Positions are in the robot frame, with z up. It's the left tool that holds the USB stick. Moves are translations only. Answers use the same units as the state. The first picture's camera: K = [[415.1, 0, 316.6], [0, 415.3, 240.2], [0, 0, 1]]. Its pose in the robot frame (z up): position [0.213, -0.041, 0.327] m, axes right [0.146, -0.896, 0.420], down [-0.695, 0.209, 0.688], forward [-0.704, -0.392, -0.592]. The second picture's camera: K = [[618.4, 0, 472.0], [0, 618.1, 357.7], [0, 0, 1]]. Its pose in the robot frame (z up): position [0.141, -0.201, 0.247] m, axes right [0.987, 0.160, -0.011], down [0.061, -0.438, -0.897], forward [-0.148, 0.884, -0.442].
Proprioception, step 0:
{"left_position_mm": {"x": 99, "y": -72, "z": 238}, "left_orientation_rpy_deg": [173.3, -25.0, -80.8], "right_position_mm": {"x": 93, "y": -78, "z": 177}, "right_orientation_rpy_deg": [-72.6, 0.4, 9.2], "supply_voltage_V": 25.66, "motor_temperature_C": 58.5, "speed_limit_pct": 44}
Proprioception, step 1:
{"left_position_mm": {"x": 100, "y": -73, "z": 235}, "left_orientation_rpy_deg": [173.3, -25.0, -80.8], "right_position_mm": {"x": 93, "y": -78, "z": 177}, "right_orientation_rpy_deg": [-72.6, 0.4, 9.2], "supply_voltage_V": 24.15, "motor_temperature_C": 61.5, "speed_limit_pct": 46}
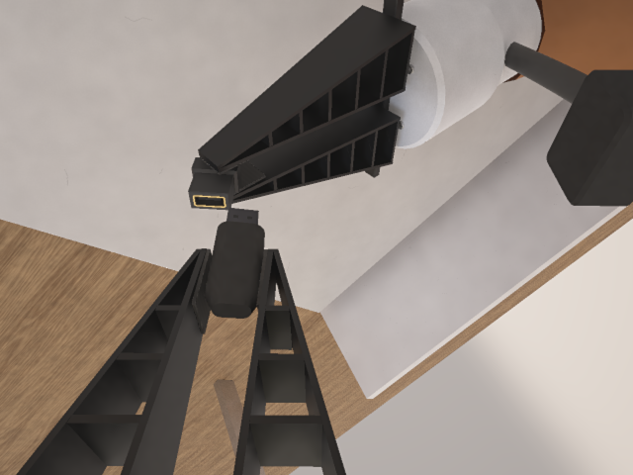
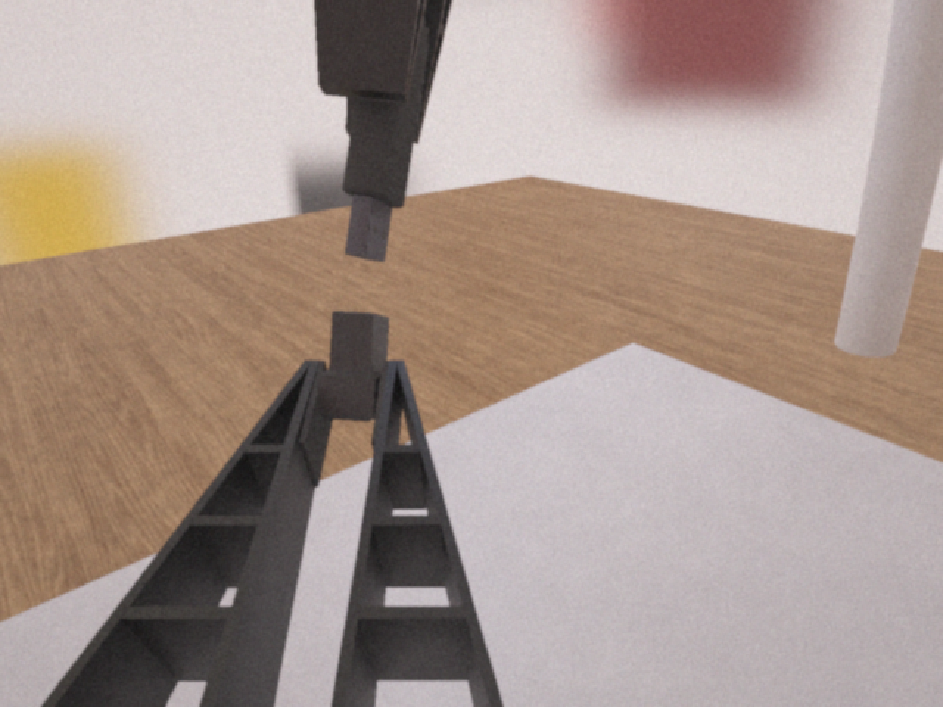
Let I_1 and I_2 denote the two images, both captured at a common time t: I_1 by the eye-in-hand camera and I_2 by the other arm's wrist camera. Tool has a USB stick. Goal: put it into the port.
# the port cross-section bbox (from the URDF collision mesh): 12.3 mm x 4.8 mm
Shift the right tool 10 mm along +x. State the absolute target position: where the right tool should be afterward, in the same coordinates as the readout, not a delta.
{"x": 103, "y": -78, "z": 177}
